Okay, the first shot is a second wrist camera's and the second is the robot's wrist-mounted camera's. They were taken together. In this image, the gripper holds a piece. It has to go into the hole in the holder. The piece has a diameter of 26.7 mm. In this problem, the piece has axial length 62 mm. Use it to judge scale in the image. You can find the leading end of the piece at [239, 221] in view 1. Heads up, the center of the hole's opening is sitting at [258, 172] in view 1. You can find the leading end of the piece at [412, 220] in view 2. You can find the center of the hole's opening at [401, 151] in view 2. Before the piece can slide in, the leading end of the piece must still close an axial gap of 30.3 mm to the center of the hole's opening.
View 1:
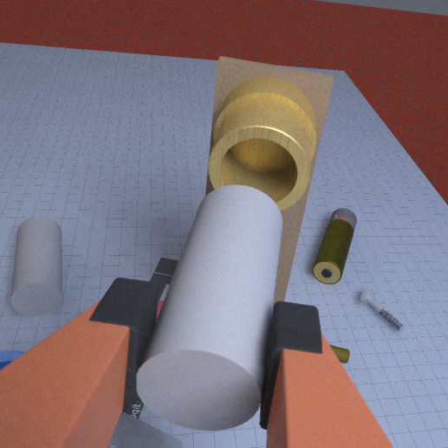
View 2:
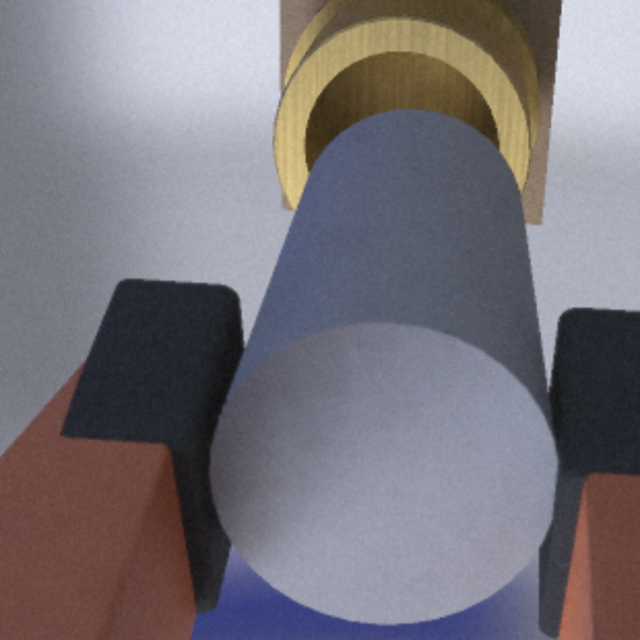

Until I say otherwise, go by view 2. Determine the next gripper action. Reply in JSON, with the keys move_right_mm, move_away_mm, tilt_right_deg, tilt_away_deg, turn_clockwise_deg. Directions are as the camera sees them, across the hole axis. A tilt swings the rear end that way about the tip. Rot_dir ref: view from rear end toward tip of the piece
{"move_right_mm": -3.1, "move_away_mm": 0.7, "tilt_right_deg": -1, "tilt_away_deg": 0, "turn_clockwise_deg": 0}
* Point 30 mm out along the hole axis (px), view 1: [250, 222]
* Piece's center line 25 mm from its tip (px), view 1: [226, 275]
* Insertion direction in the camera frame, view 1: [0.06, -0.55, 0.83]
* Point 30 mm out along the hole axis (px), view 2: [386, 219]
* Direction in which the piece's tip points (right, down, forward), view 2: [0.02, -0.47, 0.88]
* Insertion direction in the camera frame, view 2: [0.04, -0.47, 0.88]
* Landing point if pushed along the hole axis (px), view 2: [424, 151]
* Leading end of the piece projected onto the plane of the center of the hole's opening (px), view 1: [250, 172]
